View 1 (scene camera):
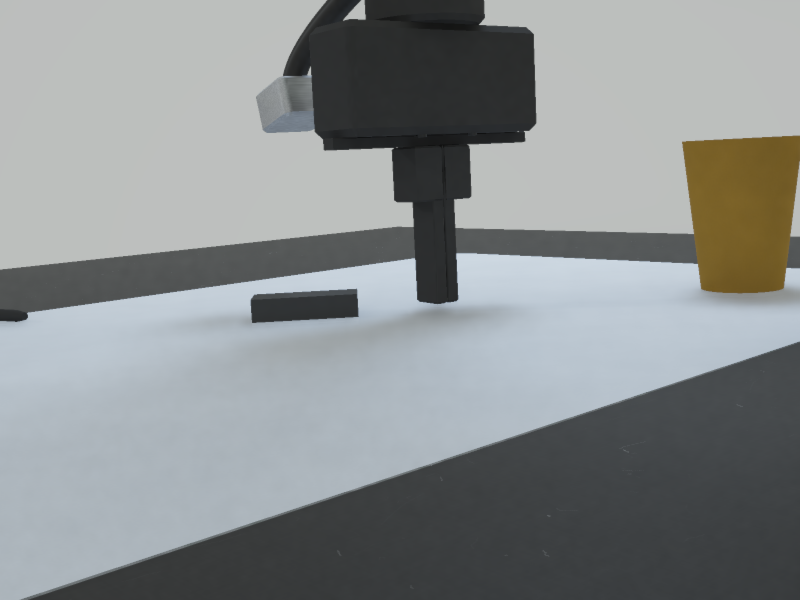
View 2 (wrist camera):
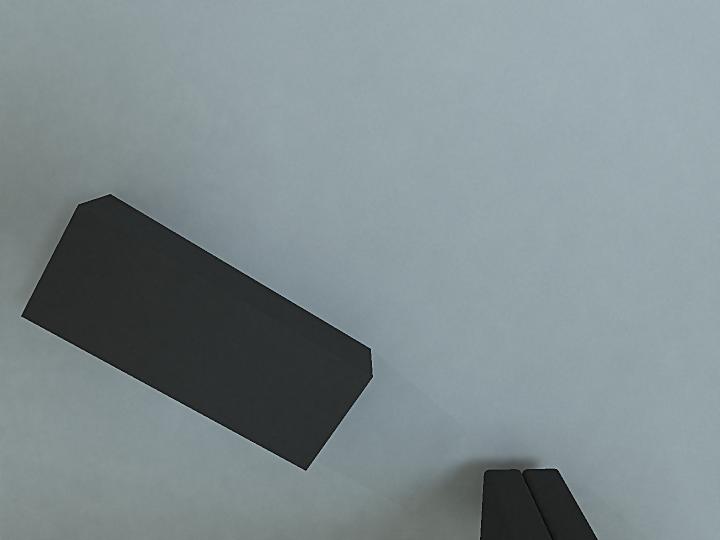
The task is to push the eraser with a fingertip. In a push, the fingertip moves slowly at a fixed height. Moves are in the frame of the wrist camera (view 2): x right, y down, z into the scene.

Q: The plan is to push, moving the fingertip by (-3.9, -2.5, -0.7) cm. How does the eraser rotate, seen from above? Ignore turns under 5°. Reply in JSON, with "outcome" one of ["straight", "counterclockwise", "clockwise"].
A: {"outcome": "straight"}
